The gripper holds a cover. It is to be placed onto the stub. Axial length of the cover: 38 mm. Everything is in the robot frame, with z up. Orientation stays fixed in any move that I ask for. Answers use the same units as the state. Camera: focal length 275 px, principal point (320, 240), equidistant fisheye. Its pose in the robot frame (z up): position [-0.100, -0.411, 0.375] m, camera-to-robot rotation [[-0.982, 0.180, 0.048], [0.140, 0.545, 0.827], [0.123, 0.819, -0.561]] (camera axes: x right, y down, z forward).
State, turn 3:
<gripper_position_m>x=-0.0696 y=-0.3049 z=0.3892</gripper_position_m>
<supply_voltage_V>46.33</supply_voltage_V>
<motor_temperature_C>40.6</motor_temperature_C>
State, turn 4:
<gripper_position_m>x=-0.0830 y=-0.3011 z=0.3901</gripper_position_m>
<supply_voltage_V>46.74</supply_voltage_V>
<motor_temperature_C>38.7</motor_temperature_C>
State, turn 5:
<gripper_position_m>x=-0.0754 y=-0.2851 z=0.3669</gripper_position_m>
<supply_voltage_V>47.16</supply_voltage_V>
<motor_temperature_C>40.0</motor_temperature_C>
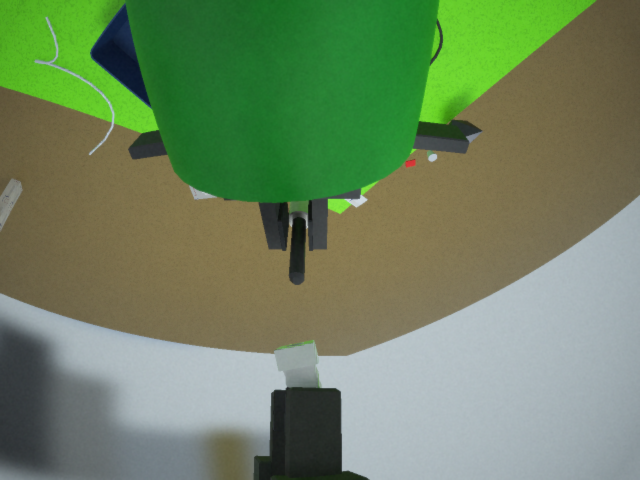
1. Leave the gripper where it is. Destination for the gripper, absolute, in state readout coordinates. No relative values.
x=-0.0754 y=-0.2851 z=0.3669
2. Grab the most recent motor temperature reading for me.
40.0 C
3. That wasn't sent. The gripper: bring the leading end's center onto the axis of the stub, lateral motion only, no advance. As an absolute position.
x=-0.0774 y=-0.2959 z=0.3669
